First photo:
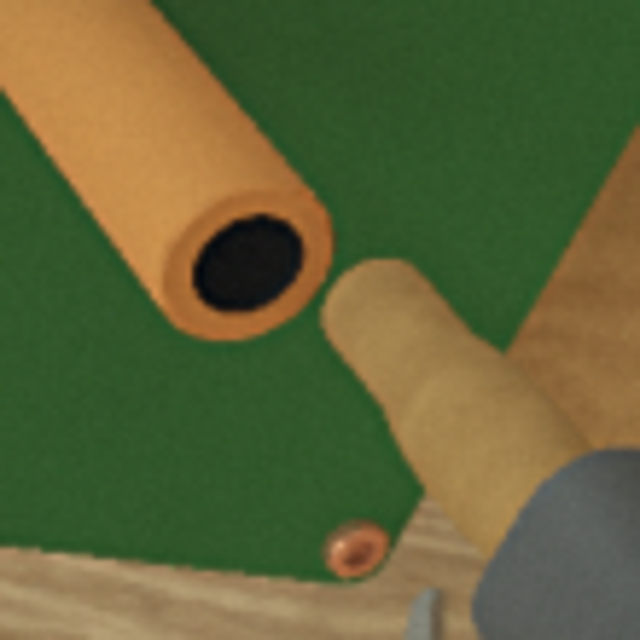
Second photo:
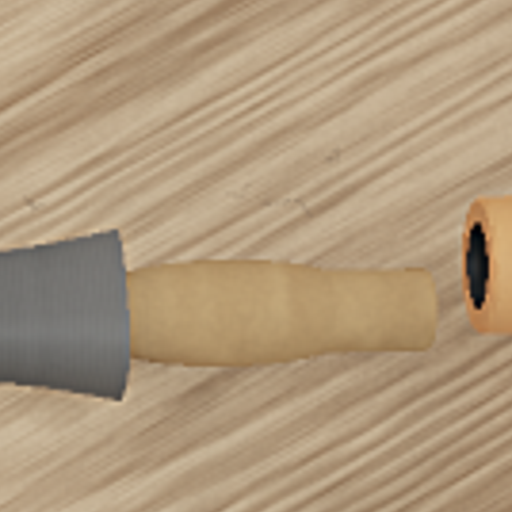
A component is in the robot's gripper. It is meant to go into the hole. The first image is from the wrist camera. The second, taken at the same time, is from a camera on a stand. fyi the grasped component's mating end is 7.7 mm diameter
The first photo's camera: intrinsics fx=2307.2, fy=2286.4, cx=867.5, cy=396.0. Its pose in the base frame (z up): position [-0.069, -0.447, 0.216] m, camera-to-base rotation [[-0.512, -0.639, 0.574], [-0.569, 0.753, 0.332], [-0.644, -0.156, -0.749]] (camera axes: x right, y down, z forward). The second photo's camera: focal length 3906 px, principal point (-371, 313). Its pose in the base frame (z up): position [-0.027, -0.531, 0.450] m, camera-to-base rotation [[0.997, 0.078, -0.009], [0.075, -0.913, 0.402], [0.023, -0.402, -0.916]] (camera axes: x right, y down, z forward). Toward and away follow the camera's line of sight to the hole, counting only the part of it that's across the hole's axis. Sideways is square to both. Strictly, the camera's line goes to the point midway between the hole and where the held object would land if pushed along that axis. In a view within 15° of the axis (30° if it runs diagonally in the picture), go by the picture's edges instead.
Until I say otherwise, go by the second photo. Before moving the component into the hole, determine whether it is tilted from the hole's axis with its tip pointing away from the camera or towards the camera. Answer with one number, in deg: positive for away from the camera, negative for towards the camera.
0

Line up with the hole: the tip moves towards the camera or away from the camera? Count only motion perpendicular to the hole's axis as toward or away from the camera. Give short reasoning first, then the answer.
The second photo: tip at (428, 309), hole at (477, 265)
The first photo: tip at (372, 303), hole at (248, 265)
Let g be the gap along the axis, d the offset away from the second photo's camera, and s the offset downward in the second photo
s ≈ 3.9 mm
In the second photo it looks 4.5 mm out along the axis: 0.97 g + 0.24 d = 4.5
In the first photo it looks 7.0 mm out along the axis: 0.65 g + 0.75 d - 0.11 s = 7.0
Solving: g = 2.8 mm, d = 7.5 mm
Answer: towards

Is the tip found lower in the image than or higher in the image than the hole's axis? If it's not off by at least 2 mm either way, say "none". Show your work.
Tip at (428, 309), hole at (477, 265)
Gap along the axis ≈ 2.8 mm
Pushed straight in, it lands at (458, 308)
Its miss has a component of 43.0 px down in the image
Scale that way ≈ 10.88 px/mm
Offset = 43.0 / 10.88 = 4.0 mm
Answer: lower
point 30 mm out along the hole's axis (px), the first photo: (454, 527)
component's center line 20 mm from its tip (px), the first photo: (509, 468)
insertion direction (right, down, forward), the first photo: [-0.57, -0.56, 0.61]
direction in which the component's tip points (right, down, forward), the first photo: [-0.57, -0.56, 0.61]
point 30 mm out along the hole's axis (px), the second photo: (149, 271)
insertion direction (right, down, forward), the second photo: [1.00, -0.02, 0.03]
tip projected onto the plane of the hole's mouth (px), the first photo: (354, 282)

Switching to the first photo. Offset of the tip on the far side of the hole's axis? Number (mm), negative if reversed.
6.9

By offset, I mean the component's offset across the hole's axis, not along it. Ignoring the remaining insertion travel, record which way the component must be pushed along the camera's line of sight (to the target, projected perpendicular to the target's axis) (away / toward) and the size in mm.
Toward, 6.9 mm

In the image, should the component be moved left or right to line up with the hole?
Left

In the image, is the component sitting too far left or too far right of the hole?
Right
